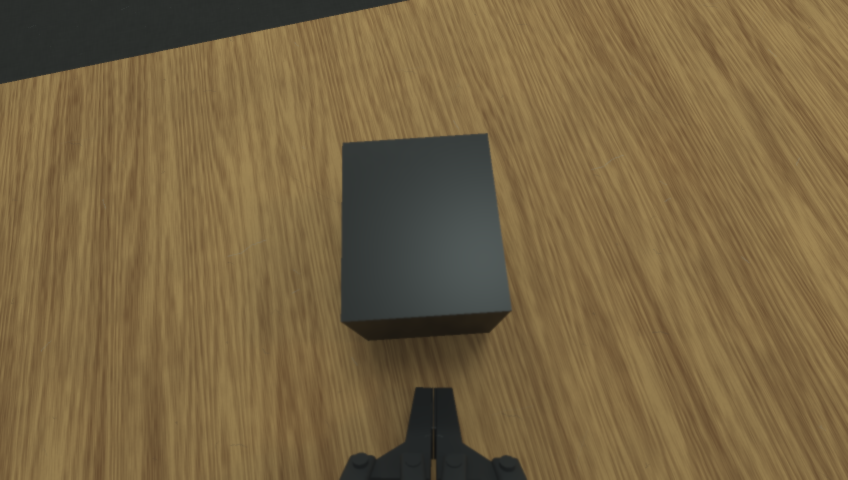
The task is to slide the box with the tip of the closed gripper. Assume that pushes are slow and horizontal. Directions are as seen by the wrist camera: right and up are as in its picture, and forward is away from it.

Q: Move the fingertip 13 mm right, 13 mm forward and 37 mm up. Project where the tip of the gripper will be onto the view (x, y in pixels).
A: [465, 298]

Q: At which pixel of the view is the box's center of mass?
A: [422, 246]

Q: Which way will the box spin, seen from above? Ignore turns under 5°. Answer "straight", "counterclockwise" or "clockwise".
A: counterclockwise
